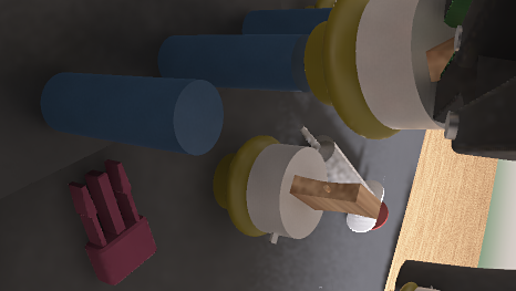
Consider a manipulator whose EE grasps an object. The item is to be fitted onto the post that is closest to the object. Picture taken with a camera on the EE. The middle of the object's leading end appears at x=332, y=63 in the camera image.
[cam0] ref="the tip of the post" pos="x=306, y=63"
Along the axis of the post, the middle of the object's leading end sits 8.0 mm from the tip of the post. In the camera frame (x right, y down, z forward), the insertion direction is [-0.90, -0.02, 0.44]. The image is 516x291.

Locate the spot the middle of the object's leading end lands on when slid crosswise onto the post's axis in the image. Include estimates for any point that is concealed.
x=329, y=63
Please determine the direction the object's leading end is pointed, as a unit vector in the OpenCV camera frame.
[-0.79, 0.06, 0.60]
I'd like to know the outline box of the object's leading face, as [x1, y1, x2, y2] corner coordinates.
[303, 20, 357, 106]
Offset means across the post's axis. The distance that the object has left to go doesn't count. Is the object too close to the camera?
No.
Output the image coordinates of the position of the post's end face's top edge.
x=307, y=34
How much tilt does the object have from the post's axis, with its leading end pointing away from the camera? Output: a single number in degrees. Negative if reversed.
11
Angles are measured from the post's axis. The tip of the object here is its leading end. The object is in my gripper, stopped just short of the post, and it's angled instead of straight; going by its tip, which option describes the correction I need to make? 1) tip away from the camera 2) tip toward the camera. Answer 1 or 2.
2
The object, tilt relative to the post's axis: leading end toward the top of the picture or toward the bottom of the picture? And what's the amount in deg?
4 deg down
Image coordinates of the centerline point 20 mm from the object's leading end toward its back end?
x=386, y=59
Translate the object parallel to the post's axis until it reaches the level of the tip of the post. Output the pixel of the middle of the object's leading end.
x=309, y=62
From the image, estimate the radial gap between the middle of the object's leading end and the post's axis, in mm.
1.9
